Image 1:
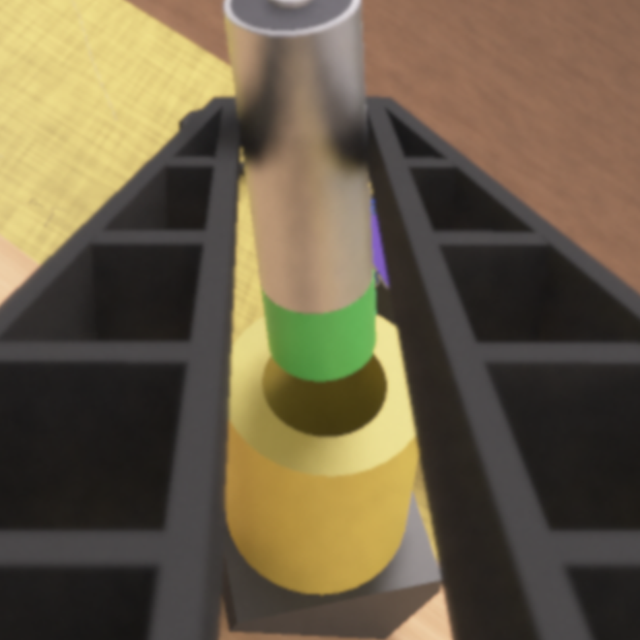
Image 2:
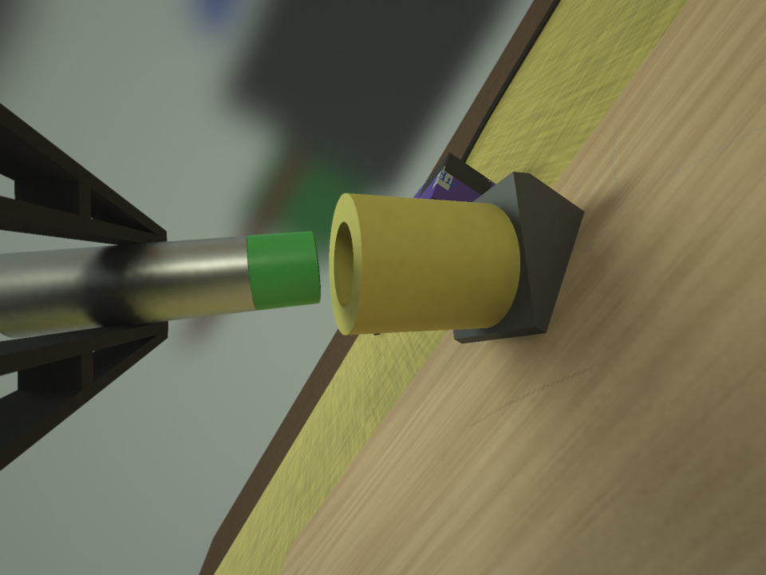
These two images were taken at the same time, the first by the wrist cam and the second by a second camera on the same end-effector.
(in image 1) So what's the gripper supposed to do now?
Swing the grasped part's tail end 6° right and 5° toward the camera, pivoting on its tip. Move the grasped part 4.3 mm toward the camera. Then slide it straight in.
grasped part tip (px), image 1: [322, 339]
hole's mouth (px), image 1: [324, 382]
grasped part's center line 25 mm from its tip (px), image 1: [312, 226]
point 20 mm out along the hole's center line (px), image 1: [330, 305]
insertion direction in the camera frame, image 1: [-0.01, 0.76, 0.65]
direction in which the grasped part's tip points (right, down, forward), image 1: [0.09, 0.82, 0.57]
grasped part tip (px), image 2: [316, 267]
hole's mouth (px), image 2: [342, 264]
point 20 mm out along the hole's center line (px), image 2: [257, 264]
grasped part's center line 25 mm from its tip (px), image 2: [210, 277]
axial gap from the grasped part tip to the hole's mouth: 5.8 mm
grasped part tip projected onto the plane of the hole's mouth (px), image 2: [338, 267]
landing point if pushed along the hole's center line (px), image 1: [320, 360]

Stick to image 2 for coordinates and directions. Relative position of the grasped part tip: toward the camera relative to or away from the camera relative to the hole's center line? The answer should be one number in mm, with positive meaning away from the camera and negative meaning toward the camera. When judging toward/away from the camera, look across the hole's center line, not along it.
4.3

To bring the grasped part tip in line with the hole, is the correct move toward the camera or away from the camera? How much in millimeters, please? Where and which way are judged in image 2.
toward, 4.3 mm
